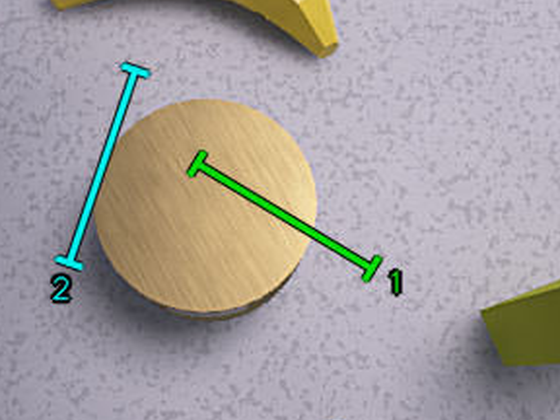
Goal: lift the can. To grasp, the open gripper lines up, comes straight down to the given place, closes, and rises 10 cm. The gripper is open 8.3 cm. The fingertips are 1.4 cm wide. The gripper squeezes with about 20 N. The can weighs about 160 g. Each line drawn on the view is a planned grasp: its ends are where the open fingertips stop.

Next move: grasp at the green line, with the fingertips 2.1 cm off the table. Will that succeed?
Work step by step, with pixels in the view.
Open fingertips: (197, 163) and (371, 268)
Way in: a finger hits the can at (190, 127).
Answer: No
